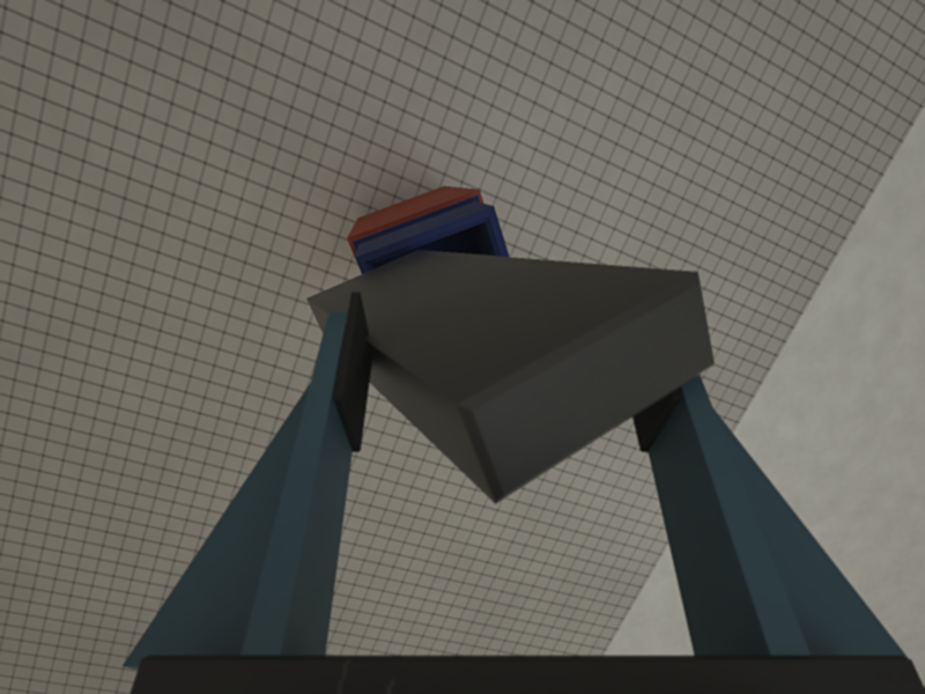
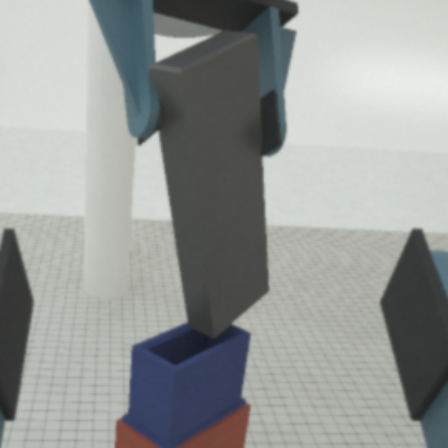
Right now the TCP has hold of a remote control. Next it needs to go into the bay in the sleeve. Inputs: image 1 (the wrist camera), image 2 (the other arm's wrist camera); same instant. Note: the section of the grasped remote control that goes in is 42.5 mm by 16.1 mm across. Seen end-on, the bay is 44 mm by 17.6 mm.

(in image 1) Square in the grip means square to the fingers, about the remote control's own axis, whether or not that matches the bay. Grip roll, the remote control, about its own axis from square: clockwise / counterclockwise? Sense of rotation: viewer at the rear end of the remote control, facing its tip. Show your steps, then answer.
Across its tip, its midline runs from x=364, y=276 to x=379, y=311
Square in the fingers, that would run from x=371, y=274 to x=373, y=313
So it's rolled about 21° counterclockwise
So: Counterclockwise
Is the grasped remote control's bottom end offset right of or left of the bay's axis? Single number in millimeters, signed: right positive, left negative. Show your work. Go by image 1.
Tip at x=372, y=294, bay at x=437, y=266
Gap along the axis ≈ 7.2 mm
Pushed straight in, it lands at x=372, y=290
Its miss has a component of 65.6 px left
Scale that way ≈ 2.75 px/mm
Offset = 65.6 / 2.75 = 23.9 mm
So: -23.9
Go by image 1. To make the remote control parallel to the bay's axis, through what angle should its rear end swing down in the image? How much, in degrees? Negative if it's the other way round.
+5
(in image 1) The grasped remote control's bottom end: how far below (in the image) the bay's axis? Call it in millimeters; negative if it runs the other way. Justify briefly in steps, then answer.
Tip at x=372, y=294, bay at x=437, y=266
Gap along the axis ≈ 7.2 mm
Pushed straight in, it lands at x=372, y=290
Its miss has a component of 21.9 px down in the image
Scale that way ≈ 2.72 px/mm
Offset = 21.9 / 2.72 = 8.1 mm
So: +8.1
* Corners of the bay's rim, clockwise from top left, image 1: x=371, y=265, x=486, y=222, x=500, y=268, x=389, y=309
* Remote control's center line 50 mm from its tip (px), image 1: x=422, y=313
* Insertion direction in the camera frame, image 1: [-0.15, -0.31, 0.94]
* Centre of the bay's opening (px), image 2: x=193, y=339
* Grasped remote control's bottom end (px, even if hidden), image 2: x=229, y=310
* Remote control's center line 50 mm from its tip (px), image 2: x=220, y=221
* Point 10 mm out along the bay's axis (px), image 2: x=195, y=319
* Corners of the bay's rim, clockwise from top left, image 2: x=146, y=346, x=209, y=318, x=238, y=332, x=174, y=362
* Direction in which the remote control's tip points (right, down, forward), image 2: [0.14, 0.79, 0.60]
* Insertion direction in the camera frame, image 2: [-0.07, 0.90, 0.43]
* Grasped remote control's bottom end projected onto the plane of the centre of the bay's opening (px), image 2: x=228, y=323
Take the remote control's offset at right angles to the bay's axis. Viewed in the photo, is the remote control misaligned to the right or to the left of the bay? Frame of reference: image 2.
Right
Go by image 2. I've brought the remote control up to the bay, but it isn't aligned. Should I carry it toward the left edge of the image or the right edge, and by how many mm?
The left edge, 15.3 mm
